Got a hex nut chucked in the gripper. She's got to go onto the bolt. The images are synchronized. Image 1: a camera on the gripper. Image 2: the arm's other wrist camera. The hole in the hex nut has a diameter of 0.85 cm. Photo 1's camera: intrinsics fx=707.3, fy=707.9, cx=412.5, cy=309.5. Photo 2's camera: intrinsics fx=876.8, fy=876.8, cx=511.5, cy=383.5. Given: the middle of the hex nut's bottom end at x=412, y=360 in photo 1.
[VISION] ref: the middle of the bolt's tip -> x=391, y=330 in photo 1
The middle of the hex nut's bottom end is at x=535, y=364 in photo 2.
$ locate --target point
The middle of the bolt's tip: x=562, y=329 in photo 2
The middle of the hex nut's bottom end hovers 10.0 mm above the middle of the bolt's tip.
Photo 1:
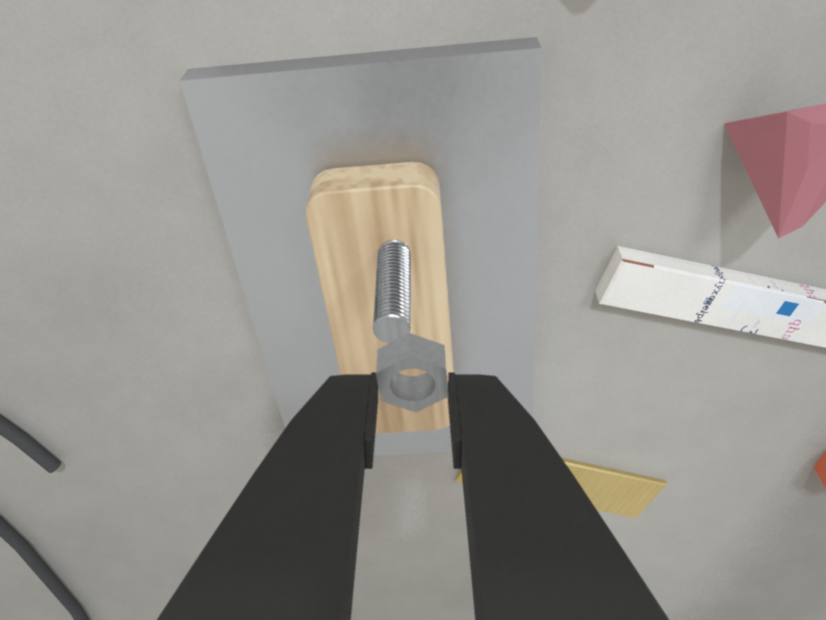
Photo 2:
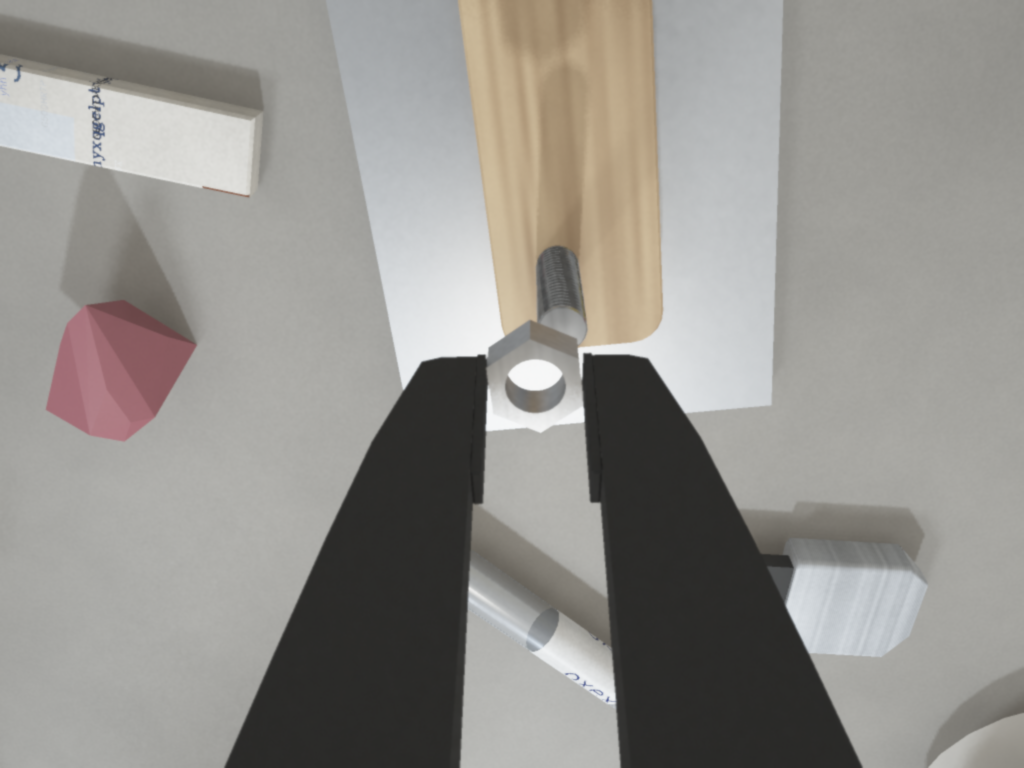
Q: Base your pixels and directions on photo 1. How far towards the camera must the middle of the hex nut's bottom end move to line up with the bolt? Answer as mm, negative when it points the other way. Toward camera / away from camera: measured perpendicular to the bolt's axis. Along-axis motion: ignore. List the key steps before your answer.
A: Photo 1: leading end at x=412, y=360, bolt at x=391, y=330
Photo 2: leading end at x=535, y=364, bolt at x=562, y=329
Let g be the gap along the axis, d the offset away from photo 1's camera, and s the offset to the right in photo 1
s ≈ 4.3 mm
In photo 1 it looks 5.7 mm out along the axis: 0.65 g + 0.76 d - 0.02 s = 5.7
In photo 2 it looks 4.7 mm out along the axis: 0.42 g - 0.9 d - 0.09 s = 4.7
Solving: g = 10.0 mm, d = -1.0 mm
Answer: -1.0

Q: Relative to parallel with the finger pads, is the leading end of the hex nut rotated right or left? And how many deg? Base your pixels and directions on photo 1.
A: 0 deg

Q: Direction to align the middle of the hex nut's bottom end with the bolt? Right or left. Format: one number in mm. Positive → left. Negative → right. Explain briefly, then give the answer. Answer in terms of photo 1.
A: Leading end at x=412, y=360, bolt at x=391, y=330
Gap along the axis ≈ 10.0 mm
Pushed straight on, it lands at x=412, y=326
Its miss has a component of 21.0 px right
Scale that way ≈ 4.88 px/mm
Offset = 21.0 / 4.88 = 4.3 mm
Answer: 4.3
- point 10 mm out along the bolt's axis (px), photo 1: x=390, y=363
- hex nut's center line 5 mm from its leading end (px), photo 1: x=412, y=378
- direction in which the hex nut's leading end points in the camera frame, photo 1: [0.00, -0.63, 0.78]
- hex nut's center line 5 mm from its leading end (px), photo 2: x=535, y=381
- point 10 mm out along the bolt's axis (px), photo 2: x=564, y=358
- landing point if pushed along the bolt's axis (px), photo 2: x=534, y=335

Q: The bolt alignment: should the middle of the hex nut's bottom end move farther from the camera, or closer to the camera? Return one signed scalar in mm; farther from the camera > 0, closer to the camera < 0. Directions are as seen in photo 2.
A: -0.7

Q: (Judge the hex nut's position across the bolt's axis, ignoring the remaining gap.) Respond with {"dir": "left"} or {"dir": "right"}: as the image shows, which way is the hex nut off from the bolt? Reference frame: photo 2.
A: {"dir": "left"}
